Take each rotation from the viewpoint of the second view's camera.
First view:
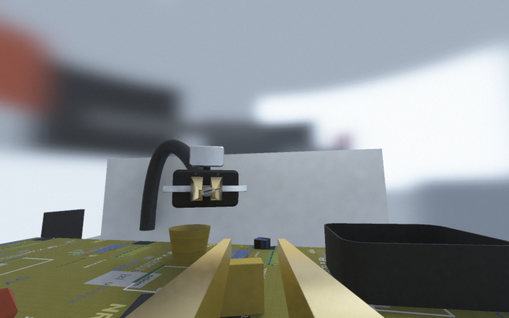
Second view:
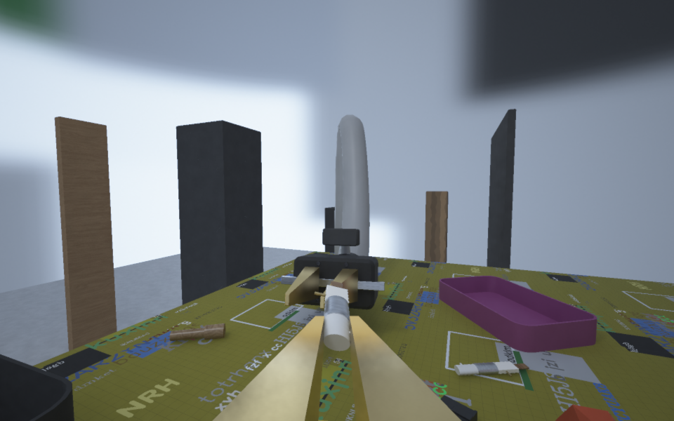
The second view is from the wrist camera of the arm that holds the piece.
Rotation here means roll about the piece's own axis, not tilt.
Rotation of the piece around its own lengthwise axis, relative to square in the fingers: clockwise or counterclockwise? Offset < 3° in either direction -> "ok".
Clockwise

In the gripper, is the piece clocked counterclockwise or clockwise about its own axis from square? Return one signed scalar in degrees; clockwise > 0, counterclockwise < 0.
13.7
